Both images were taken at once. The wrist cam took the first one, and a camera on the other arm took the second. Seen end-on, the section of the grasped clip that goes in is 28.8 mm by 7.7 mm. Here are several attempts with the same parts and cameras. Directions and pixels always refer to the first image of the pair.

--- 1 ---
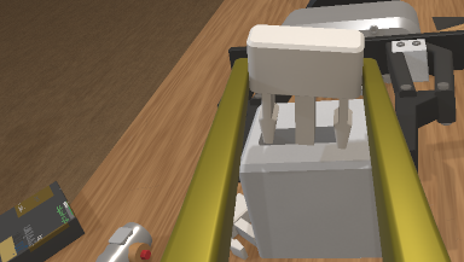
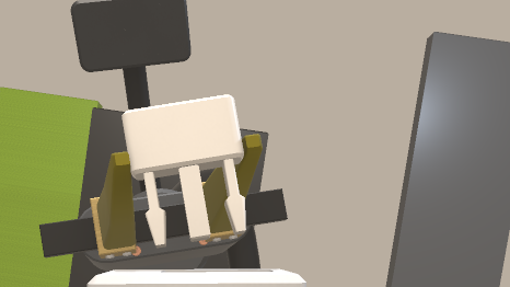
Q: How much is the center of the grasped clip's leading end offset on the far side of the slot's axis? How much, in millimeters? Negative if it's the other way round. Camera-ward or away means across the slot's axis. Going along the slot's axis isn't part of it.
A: -12.3
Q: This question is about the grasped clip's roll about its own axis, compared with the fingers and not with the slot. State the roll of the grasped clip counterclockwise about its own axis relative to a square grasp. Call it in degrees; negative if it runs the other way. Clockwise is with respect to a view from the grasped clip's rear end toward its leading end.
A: -5.5
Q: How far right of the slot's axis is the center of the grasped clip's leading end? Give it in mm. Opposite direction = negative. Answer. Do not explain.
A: 1.3
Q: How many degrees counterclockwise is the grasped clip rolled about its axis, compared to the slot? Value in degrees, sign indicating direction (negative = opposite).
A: 1.1

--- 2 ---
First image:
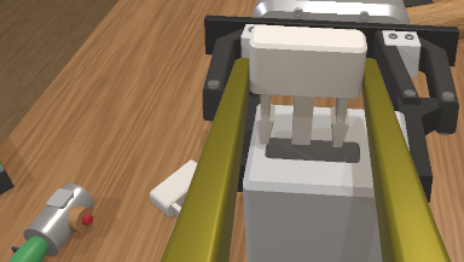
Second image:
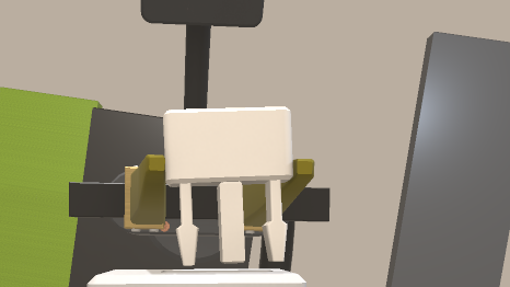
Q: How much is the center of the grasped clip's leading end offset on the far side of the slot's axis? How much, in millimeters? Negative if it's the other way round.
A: 3.3
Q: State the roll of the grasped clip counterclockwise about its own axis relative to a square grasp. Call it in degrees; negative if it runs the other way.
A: 0.0
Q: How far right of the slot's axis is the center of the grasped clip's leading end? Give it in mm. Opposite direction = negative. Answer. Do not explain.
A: -3.8
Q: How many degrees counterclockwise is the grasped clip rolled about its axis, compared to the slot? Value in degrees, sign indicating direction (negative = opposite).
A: 3.1

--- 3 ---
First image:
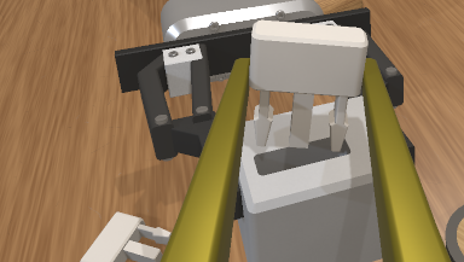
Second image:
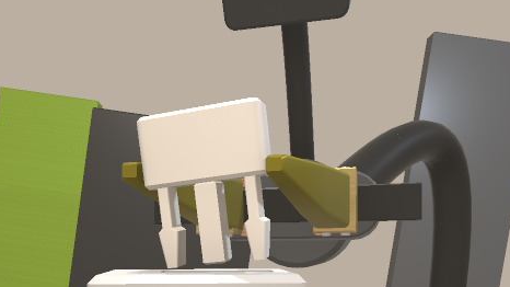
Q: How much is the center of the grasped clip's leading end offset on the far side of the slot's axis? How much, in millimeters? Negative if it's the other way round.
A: 3.4
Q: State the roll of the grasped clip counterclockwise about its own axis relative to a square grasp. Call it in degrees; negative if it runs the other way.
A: 0.2
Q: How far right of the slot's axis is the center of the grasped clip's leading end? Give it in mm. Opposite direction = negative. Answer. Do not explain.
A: -1.2
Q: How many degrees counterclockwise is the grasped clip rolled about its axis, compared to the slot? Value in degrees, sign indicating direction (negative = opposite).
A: -17.5
